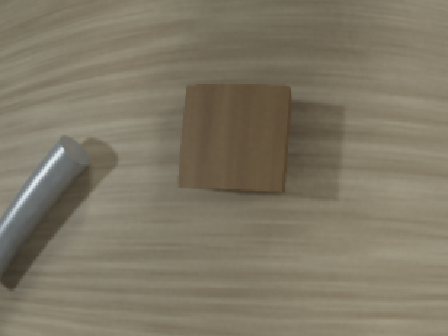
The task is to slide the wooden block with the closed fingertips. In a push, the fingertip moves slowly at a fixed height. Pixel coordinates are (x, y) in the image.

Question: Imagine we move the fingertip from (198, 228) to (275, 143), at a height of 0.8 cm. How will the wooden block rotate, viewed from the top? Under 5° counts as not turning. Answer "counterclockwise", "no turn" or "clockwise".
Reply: counterclockwise
